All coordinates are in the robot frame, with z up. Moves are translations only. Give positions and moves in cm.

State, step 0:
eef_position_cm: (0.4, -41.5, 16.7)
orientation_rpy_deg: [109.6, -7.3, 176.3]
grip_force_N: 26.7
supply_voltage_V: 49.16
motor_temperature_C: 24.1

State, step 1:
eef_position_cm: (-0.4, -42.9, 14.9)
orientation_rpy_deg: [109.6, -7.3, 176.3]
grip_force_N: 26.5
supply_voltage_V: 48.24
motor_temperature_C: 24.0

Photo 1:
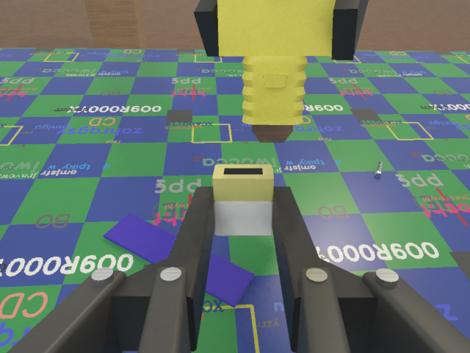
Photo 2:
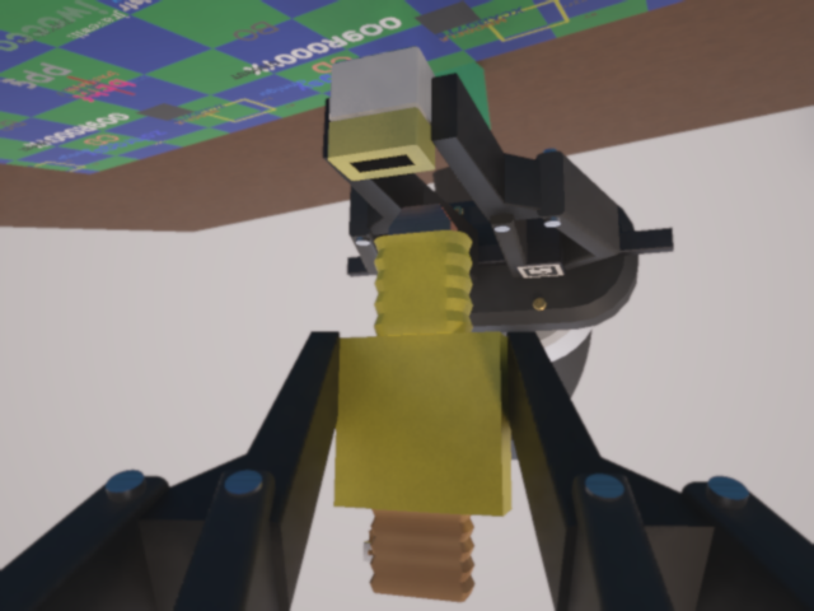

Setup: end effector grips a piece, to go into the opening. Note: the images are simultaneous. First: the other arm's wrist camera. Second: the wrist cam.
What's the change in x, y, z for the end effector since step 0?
(-0.8, -1.4, -1.8)
